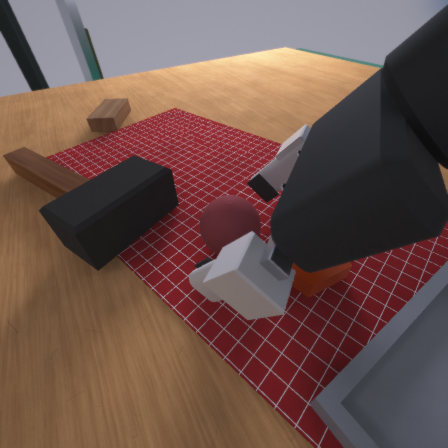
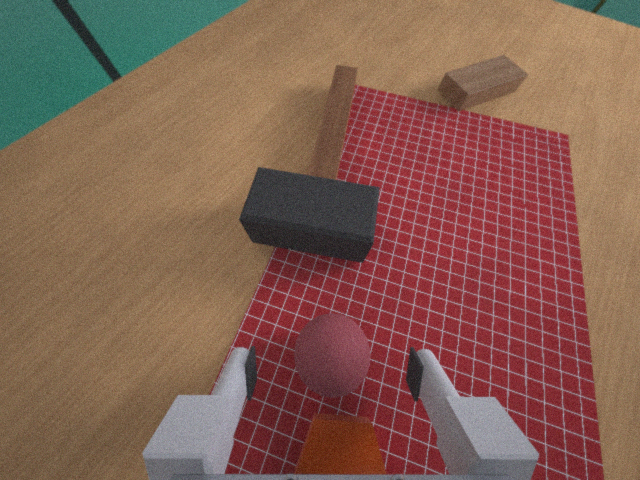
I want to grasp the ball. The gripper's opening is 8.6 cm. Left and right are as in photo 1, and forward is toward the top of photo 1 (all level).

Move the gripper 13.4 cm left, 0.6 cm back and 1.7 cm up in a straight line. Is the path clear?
No
